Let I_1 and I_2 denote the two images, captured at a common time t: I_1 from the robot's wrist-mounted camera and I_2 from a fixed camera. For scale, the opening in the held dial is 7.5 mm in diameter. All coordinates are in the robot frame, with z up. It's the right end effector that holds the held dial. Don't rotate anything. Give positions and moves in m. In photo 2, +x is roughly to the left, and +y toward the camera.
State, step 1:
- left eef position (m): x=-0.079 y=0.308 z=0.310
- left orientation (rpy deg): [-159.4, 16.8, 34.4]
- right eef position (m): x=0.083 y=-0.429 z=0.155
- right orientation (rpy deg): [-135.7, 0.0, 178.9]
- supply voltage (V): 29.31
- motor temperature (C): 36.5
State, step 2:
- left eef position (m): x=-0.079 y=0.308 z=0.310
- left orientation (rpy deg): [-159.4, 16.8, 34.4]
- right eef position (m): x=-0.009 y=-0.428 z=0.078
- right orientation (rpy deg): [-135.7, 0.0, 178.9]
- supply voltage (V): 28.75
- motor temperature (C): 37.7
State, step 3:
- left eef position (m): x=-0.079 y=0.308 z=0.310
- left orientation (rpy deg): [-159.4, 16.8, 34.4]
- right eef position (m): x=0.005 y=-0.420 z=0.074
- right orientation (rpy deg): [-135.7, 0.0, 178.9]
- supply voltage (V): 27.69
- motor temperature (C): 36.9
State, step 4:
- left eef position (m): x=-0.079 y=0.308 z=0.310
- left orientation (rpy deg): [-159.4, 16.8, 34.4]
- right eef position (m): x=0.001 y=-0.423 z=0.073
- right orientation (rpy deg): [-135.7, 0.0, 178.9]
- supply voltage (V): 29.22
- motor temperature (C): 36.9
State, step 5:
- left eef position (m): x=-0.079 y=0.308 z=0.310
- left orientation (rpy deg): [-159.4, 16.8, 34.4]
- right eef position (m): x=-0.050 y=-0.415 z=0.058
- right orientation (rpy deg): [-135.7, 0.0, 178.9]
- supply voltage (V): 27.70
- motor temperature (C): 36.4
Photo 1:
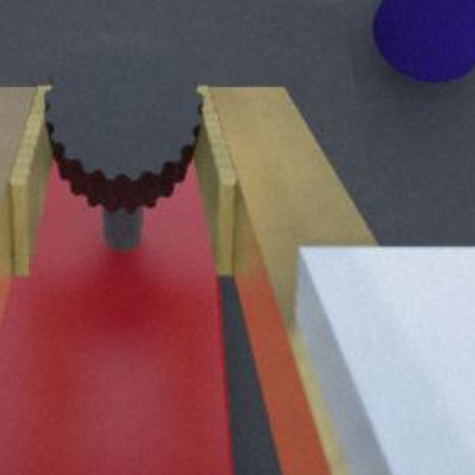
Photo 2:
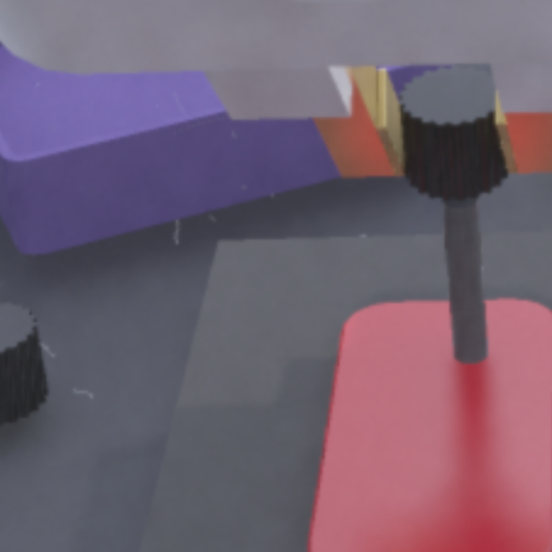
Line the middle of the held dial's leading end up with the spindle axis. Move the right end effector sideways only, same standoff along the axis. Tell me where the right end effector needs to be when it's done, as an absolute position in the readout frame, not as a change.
x=-0.050 y=-0.415 z=0.058

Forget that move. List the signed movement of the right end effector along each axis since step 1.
x=-0.133 y=0.014 z=-0.097

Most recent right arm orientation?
[-135.7, 0.0, 178.9]
